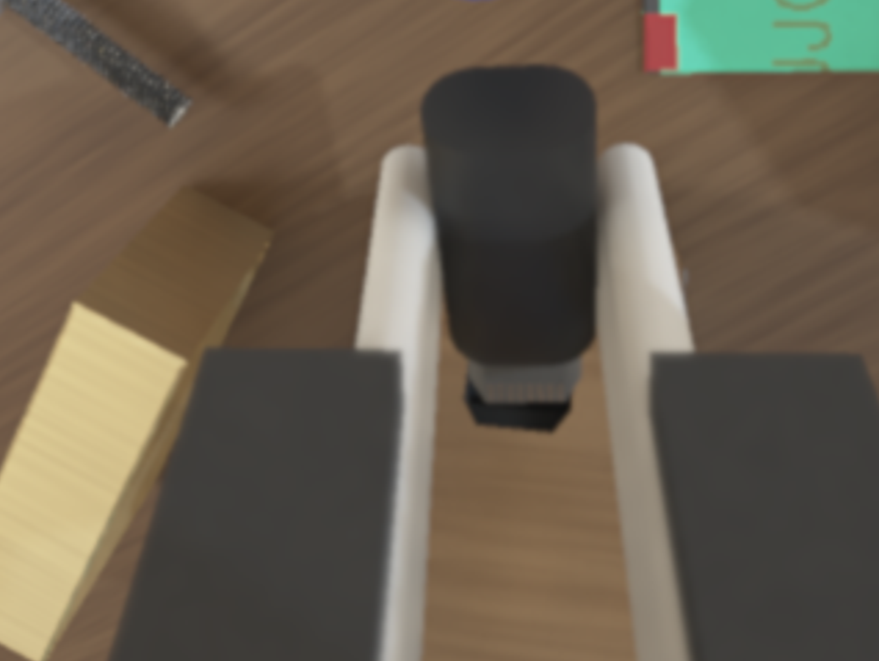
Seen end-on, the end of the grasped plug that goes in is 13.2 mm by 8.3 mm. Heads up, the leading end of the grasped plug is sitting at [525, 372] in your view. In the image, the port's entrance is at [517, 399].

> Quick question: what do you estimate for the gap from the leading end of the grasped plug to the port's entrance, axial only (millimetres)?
11.3
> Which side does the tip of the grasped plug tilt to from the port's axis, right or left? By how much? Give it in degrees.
2° right
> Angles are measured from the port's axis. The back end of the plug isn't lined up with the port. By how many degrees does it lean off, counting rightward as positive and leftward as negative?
-2°
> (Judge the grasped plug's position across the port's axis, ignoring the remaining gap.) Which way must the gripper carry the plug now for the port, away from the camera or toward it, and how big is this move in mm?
Away from the camera, 3.2 mm.
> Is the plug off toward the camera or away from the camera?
toward the camera
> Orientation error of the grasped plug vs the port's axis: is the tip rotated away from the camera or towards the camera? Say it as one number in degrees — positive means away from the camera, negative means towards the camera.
0
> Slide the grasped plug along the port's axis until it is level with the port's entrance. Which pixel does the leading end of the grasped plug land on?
[525, 422]
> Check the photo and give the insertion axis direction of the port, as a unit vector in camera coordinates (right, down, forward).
[0.08, 0.71, 0.69]
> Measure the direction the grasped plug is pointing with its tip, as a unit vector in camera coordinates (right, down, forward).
[0.12, 0.72, 0.69]
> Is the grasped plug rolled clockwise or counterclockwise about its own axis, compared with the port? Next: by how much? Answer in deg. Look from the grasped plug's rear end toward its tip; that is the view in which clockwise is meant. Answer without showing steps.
6° counterclockwise
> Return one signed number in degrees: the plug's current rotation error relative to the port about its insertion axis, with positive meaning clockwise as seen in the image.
-6
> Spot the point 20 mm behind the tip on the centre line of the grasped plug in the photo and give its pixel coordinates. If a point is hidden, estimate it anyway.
[518, 270]
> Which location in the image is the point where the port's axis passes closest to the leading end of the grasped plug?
[517, 348]
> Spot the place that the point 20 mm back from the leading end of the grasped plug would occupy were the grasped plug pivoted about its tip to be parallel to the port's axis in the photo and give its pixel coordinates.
[526, 270]
